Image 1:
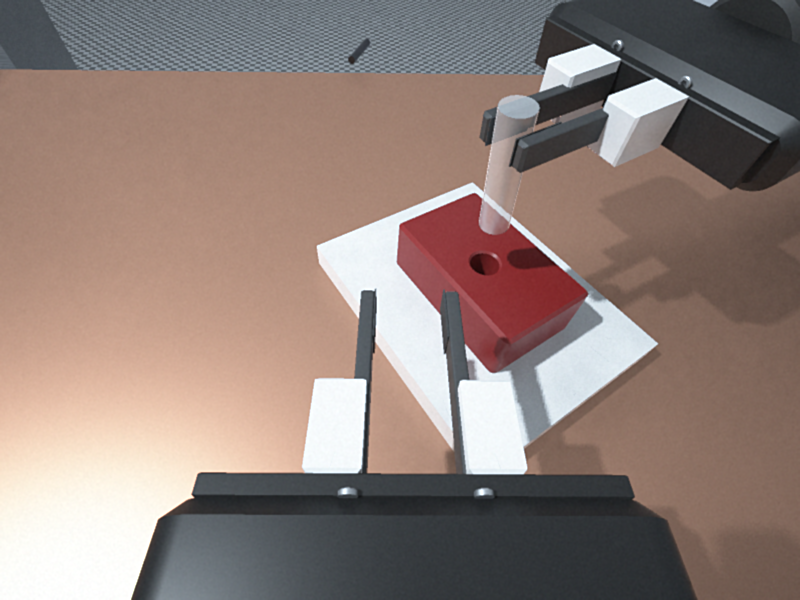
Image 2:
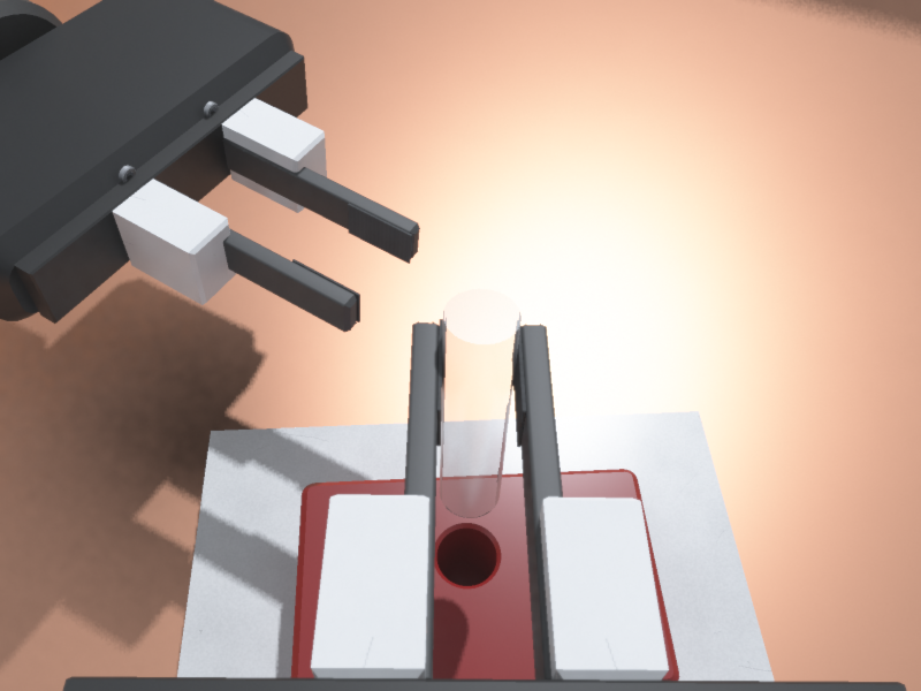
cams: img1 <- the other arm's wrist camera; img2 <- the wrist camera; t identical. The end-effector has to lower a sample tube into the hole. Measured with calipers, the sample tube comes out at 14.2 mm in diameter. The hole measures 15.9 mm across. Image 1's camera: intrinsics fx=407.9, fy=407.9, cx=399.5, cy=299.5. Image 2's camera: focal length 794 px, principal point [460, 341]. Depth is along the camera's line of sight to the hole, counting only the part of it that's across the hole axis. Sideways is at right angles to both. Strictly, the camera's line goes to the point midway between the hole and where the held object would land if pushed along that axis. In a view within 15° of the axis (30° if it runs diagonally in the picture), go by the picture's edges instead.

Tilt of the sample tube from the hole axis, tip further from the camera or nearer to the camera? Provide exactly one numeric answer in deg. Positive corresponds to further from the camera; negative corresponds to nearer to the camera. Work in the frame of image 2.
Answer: -7
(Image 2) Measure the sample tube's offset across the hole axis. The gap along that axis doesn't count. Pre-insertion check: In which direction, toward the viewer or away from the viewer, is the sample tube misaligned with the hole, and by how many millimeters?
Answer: Away from the viewer, 3.5 mm
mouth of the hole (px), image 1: [485, 262]
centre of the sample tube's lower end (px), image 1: [493, 224]
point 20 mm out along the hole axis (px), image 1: [494, 235]
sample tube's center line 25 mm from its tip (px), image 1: [502, 183]
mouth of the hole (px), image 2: [467, 555]
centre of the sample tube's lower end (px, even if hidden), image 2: [469, 493]
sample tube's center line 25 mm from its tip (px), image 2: [474, 430]
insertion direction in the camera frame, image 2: [-0.03, 0.59, 0.81]
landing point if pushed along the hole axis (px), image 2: [465, 541]
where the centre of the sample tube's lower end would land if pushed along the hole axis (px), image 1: [480, 265]
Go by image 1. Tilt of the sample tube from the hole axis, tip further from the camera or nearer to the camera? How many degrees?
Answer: further, 5°
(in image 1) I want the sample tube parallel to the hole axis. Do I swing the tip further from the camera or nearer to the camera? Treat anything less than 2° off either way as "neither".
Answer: nearer
